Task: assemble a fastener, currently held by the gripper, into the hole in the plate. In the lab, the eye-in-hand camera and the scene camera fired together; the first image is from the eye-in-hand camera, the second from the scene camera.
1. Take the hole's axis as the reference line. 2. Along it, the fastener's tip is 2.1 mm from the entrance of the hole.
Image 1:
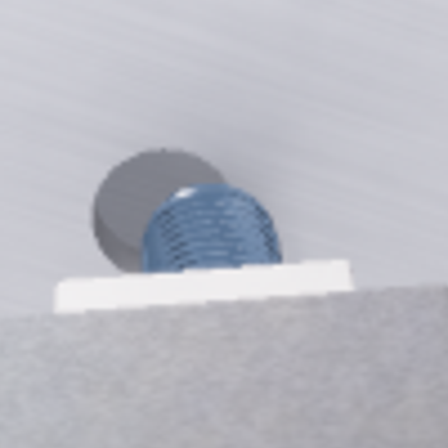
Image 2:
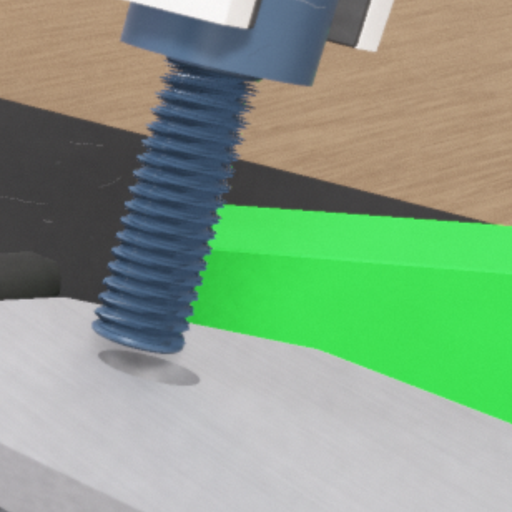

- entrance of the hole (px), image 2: [149, 367]
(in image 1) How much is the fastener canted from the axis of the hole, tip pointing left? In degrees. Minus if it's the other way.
0
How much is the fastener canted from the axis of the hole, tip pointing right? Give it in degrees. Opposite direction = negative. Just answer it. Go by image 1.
0
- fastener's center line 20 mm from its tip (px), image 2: [181, 180]
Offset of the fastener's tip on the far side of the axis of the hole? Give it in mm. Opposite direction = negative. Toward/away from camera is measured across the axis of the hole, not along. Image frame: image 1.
1.6
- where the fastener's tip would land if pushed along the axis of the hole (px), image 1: [209, 232]
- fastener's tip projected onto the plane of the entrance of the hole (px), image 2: [131, 355]
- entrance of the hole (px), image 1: [163, 217]
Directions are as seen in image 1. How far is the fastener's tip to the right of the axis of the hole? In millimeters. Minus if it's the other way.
3.9
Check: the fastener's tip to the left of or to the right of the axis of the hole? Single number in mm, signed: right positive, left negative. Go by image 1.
3.9
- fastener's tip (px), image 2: [136, 339]
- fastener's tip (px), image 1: [209, 243]
